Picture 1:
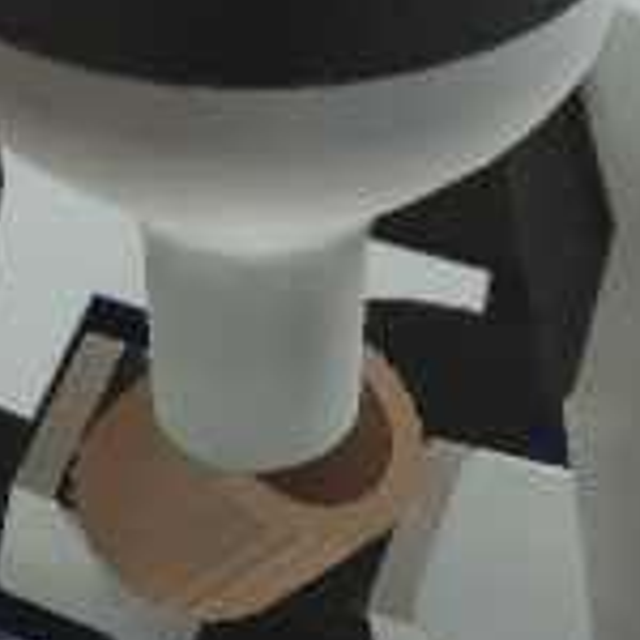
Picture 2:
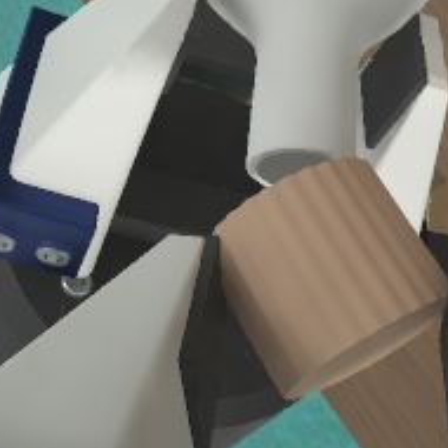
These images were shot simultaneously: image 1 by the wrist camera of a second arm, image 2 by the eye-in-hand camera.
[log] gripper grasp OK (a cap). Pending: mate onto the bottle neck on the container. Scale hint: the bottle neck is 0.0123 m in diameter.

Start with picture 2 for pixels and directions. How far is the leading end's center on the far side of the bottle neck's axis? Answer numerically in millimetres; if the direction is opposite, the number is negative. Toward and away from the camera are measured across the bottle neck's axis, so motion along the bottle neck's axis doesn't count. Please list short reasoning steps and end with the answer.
Picture 2: leading end at [289, 214], bottle neck at [300, 172]
Picture 1: leading end at [305, 416], bottle neck at [255, 399]
Let g be the gap along the axis, d the offset away from picture 2's camera, and s the offset to the right in picture 2
s ≈ -0.9 mm
In picture 2 it looks 4.3 mm out along the axis: 0.9 g + 0.43 d = 4.3
In picture 1 it looks 3.2 mm across the axis (right is positive): -0.36 d - 0.93 s = 3.2
Solving: g = 7.9 mm, d = -6.6 mm
Answer: -6.6
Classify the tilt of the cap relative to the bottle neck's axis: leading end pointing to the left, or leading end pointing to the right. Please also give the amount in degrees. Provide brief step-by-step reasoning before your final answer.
Leading end at [289, 214]
10 mm back along its center line: [340, 297]
If it were straight, that would be at [283, 309]
The difference has a component of 56.1 px to the right
At about 10.57 px/mm, that's 56.1 / 10.57 = 5.3 mm
Its rear end leans asin(5.3 / 10) = 32° that way, so its leading end points to the left
Answer: left, 32°
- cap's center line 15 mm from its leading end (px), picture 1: [197, 500]
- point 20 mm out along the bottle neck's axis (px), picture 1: [255, 586]
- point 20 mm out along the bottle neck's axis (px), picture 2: [291, 346]
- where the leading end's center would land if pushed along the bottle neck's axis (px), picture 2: [293, 145]
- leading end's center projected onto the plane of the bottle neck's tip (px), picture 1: [307, 335]
